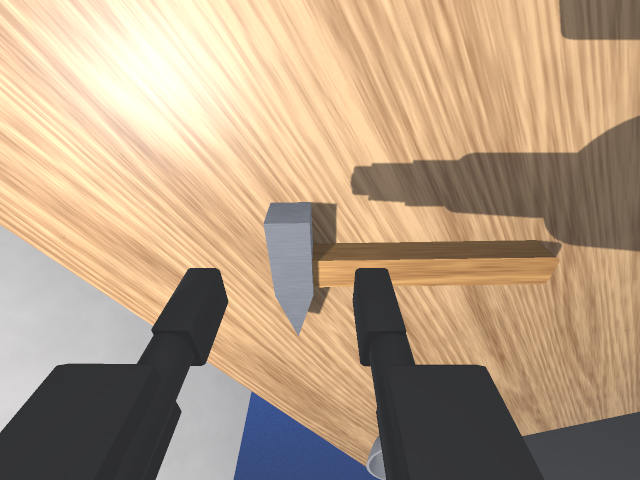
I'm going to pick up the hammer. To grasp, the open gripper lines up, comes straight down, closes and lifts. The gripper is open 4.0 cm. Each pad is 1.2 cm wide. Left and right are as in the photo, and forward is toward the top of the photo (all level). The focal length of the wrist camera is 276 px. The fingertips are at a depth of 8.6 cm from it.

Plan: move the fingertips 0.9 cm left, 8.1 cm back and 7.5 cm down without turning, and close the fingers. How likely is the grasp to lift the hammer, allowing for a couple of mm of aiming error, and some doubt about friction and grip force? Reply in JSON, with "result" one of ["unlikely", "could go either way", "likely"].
{"result": "likely"}

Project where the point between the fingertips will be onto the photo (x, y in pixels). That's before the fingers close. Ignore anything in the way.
(294, 295)

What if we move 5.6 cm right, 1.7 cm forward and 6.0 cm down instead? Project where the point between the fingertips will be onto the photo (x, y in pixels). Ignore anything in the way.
(423, 166)

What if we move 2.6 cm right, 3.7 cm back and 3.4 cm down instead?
(353, 292)

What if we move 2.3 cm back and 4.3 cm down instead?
(300, 258)

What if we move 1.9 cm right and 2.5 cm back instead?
(345, 337)
